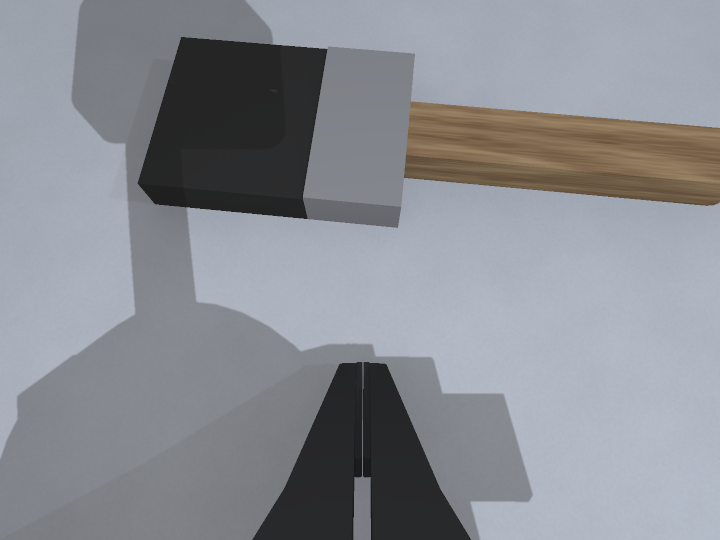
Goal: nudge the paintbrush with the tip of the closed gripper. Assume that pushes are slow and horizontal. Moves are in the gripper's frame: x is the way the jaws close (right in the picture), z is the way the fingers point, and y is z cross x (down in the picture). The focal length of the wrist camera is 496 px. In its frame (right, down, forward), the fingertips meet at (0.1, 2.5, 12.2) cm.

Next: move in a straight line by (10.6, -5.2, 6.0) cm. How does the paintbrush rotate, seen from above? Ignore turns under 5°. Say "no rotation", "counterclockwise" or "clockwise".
counterclockwise
